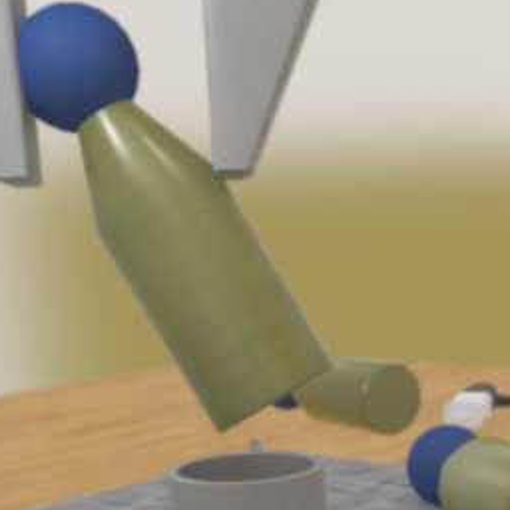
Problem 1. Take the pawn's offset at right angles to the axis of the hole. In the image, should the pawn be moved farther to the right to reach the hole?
No
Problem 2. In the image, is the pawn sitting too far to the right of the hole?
Yes
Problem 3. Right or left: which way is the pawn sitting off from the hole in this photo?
right
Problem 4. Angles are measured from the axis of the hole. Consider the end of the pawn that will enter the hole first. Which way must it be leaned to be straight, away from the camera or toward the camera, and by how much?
Away from the camera, 10°
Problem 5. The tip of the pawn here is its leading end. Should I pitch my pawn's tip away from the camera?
Yes.
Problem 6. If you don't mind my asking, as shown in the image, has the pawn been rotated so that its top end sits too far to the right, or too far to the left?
Its top end sits 28° too far to the left.
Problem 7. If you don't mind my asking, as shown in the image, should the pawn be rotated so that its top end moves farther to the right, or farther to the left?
Its top end should move 28° farther to the right.
